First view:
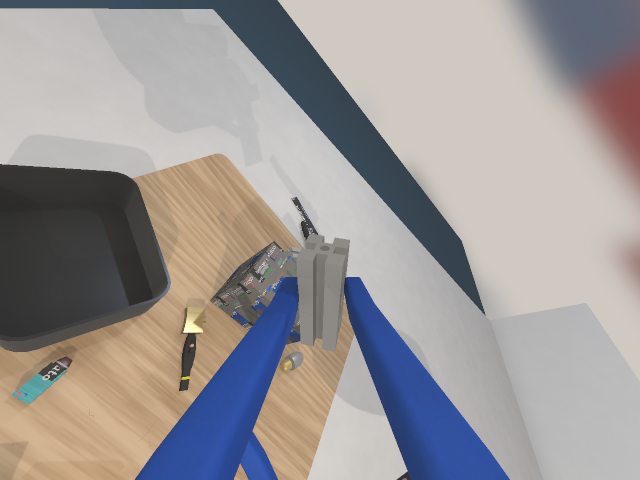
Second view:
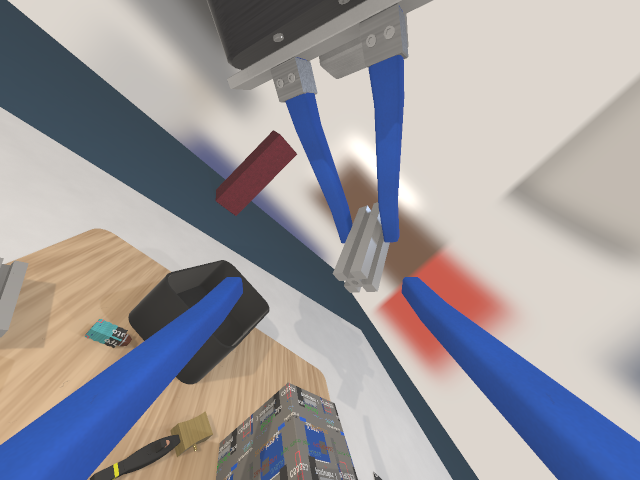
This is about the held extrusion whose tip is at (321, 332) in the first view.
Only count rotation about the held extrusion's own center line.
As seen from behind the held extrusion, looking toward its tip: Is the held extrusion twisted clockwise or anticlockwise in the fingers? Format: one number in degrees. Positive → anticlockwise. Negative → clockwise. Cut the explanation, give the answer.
-14
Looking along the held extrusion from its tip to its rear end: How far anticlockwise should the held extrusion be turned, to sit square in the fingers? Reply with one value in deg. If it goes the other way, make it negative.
-14
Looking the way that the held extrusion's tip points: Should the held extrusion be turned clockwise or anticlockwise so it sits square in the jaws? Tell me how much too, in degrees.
anticlockwise, 14°
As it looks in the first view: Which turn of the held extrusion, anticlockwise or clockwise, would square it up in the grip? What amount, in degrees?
anticlockwise, 14°
